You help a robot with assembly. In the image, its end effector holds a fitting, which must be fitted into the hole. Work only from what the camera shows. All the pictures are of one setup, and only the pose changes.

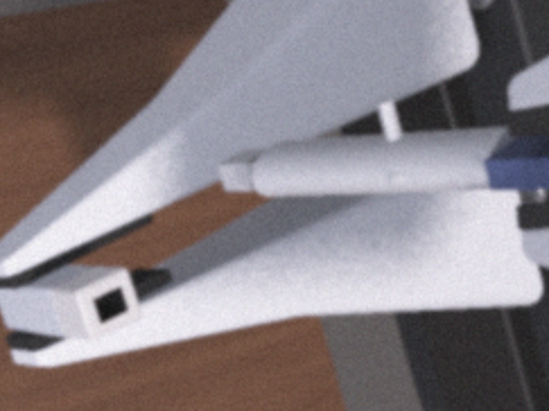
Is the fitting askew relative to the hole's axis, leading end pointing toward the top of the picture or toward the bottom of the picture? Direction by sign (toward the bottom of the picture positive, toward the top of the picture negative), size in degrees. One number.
0
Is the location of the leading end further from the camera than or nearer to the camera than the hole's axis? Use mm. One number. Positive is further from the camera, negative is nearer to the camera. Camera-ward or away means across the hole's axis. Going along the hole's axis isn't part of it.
-4.9
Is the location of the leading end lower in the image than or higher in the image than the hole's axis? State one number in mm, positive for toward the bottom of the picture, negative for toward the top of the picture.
-16.7
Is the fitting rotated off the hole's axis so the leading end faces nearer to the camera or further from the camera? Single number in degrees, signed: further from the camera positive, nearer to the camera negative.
-10
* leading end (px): [233, 170]
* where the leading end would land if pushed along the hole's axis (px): [83, 179]

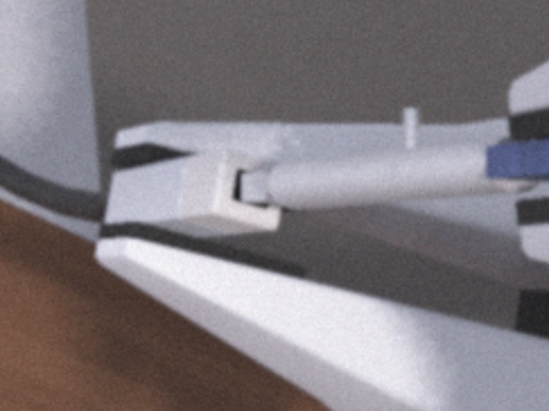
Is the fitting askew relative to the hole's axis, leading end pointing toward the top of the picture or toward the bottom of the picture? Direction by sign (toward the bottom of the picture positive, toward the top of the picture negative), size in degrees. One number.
-3
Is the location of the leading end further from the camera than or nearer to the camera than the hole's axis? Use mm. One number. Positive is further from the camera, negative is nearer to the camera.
0.1
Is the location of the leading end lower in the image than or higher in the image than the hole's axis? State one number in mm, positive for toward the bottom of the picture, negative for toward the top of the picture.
0.0
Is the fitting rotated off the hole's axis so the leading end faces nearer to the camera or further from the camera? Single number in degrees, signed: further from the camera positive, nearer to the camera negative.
-7
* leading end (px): [255, 188]
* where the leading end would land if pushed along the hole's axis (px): [252, 189]

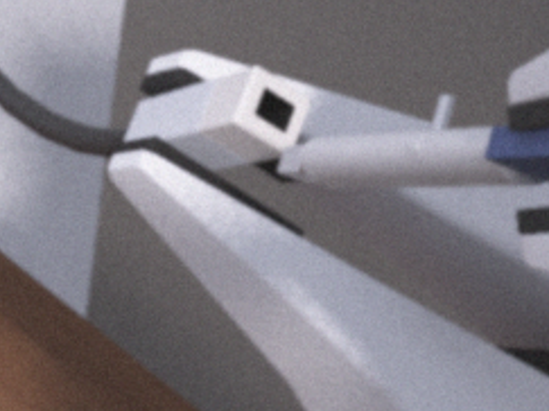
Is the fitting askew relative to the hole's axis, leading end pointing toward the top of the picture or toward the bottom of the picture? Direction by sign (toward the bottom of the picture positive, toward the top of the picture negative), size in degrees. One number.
-5
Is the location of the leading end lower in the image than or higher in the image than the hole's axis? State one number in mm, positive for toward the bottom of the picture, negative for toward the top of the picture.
6.5
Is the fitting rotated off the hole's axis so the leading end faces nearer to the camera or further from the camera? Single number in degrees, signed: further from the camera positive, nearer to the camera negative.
4
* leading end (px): [295, 164]
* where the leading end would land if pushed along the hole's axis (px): [278, 167]

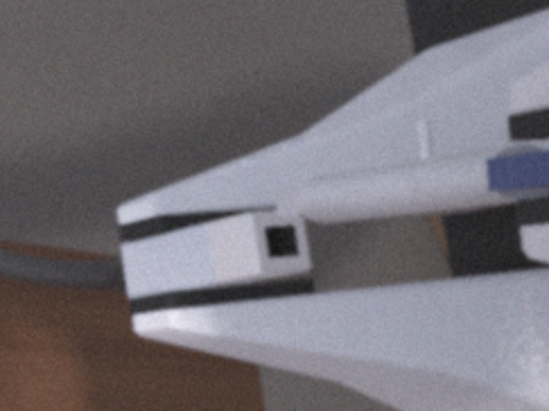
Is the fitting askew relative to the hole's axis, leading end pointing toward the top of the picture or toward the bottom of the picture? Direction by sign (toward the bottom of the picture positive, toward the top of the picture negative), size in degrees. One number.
-4
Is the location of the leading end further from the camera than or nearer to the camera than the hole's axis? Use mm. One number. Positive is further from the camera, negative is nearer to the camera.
-3.1
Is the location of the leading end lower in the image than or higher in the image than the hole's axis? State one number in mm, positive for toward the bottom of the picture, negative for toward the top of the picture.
-4.0
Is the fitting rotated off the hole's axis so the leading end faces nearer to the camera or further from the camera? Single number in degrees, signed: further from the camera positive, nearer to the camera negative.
9
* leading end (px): [291, 203]
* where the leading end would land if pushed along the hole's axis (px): [254, 212]
